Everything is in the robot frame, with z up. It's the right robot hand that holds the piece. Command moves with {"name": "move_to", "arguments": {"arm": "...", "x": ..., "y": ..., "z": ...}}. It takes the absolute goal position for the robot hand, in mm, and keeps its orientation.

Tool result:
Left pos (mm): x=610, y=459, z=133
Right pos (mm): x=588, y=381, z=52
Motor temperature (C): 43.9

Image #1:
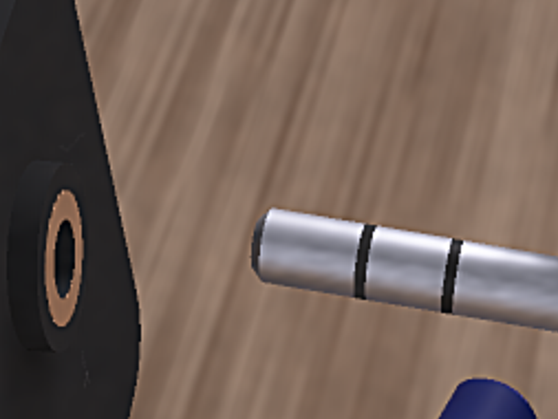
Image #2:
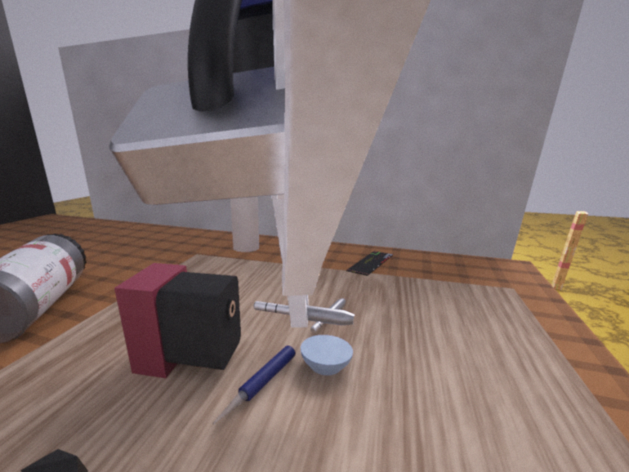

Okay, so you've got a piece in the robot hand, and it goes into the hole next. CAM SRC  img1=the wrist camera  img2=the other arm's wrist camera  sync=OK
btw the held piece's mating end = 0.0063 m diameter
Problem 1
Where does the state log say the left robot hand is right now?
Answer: x=610, y=459, z=133
